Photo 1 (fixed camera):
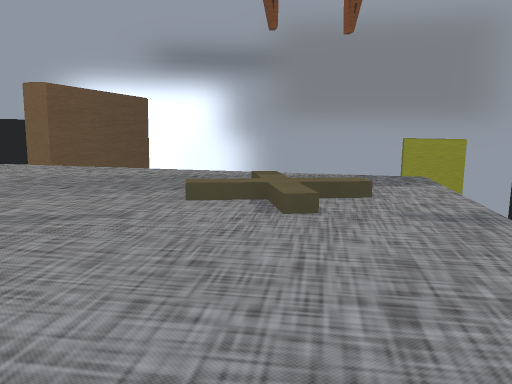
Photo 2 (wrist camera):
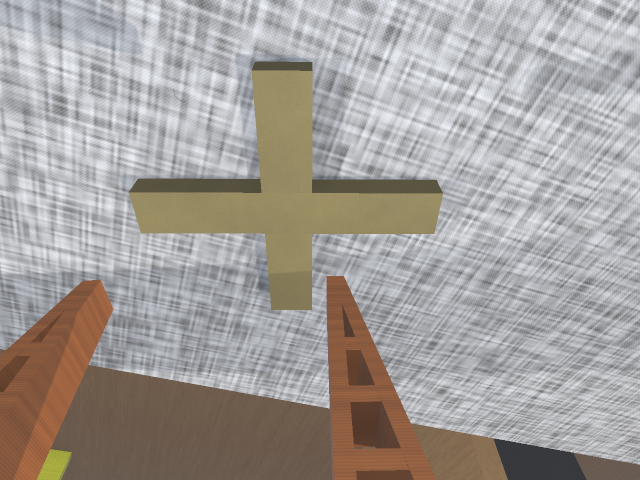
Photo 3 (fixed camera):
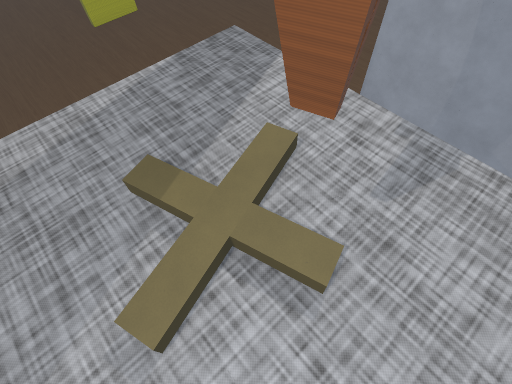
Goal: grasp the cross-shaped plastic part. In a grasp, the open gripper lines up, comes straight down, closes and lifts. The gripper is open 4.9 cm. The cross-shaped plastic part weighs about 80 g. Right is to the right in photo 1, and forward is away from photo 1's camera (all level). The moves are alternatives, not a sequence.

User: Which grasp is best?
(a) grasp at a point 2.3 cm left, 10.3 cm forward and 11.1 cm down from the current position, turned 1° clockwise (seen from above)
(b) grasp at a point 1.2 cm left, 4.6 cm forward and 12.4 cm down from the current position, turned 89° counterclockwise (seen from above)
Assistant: (a)
